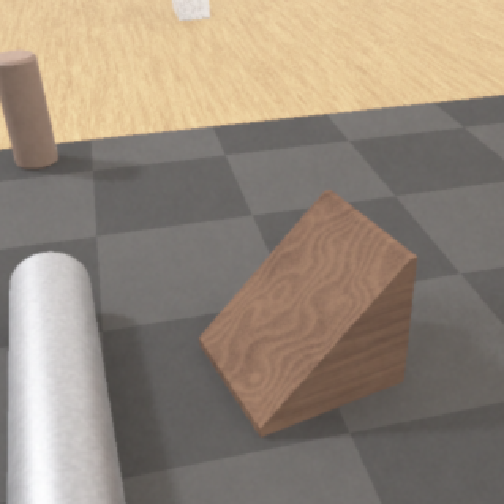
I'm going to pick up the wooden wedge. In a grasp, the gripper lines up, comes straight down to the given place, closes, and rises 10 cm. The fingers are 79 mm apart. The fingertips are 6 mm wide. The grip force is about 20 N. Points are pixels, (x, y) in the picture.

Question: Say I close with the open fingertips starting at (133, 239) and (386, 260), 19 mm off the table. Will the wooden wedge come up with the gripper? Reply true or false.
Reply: false
